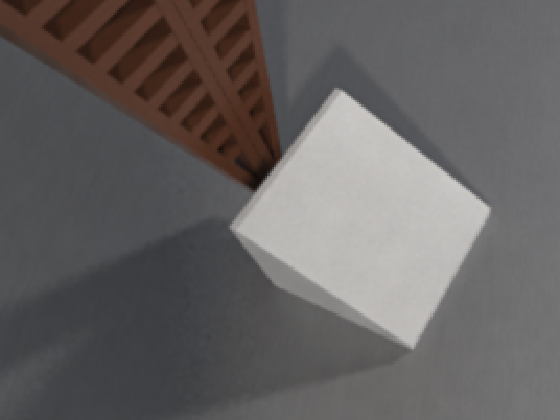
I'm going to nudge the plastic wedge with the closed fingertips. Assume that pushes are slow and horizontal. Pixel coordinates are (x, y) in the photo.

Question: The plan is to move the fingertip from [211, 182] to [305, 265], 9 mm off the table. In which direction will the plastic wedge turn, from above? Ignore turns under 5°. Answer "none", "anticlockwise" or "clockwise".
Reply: anticlockwise
